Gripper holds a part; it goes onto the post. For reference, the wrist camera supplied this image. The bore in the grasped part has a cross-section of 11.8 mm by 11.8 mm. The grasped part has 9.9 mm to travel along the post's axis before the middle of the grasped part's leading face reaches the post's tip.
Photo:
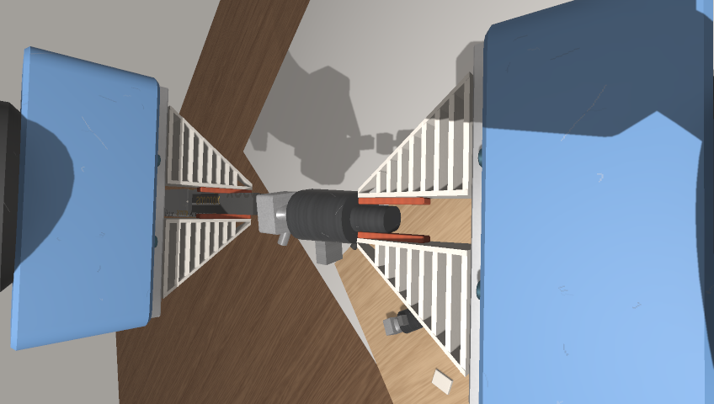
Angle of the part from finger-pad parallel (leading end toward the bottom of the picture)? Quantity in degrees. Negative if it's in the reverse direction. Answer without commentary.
-1
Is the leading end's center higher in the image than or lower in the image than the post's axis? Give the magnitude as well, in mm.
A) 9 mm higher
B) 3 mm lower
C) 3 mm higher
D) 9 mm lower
B
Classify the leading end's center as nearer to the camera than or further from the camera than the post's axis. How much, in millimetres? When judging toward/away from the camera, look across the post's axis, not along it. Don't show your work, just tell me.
2 mm nearer
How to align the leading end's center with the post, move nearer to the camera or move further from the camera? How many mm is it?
2 mm further
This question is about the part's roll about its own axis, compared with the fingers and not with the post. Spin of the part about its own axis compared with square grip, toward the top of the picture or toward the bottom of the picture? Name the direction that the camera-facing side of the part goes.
Down
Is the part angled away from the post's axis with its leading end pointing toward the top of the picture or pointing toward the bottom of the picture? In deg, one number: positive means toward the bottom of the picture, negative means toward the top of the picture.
-1
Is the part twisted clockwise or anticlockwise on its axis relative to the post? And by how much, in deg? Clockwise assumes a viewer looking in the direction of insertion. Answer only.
9° anticlockwise
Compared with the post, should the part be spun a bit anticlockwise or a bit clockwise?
clockwise
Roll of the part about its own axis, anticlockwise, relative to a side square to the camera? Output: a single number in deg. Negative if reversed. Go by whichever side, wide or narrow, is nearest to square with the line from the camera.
12
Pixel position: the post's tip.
(262, 204)
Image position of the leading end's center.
(272, 211)
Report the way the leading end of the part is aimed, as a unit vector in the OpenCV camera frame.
[-0.80, -0.03, 0.60]
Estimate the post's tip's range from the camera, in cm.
17.9 cm
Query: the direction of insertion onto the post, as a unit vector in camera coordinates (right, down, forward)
[-0.79, 0.00, 0.61]
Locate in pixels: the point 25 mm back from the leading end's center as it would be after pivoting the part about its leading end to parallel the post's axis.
(310, 212)
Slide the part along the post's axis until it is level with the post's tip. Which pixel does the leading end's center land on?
(259, 210)
